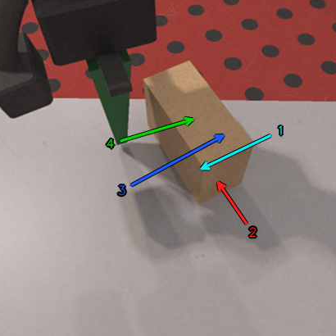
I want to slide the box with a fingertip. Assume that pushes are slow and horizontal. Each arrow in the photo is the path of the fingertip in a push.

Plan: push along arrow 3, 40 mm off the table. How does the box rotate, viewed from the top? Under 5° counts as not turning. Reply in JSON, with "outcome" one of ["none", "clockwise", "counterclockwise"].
{"outcome": "counterclockwise"}
